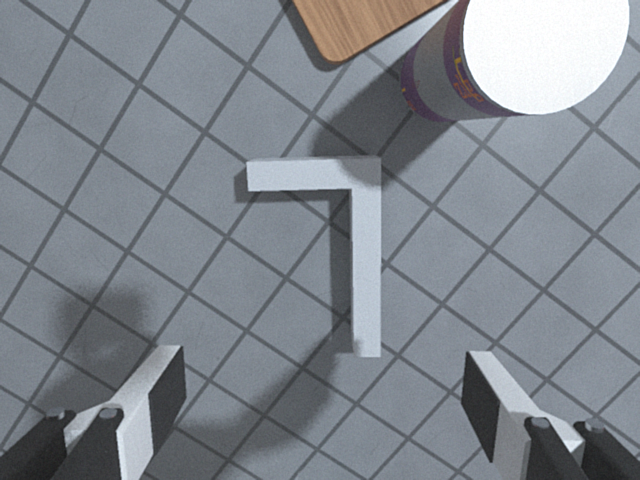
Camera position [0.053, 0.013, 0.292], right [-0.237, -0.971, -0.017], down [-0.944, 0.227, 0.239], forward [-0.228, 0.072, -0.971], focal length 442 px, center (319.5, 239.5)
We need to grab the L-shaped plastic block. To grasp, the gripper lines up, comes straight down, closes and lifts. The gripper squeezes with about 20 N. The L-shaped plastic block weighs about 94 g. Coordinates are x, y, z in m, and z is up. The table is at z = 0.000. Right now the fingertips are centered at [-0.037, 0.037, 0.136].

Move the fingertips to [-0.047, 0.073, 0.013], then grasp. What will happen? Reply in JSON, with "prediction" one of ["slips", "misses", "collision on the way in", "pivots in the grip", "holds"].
{"prediction": "collision on the way in"}

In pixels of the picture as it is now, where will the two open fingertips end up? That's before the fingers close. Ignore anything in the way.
[195, 300] and [357, 303]

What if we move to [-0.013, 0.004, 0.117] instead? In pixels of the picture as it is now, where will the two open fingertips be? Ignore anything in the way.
[256, 282] and [518, 286]

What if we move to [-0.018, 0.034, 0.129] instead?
[184, 320] and [457, 325]
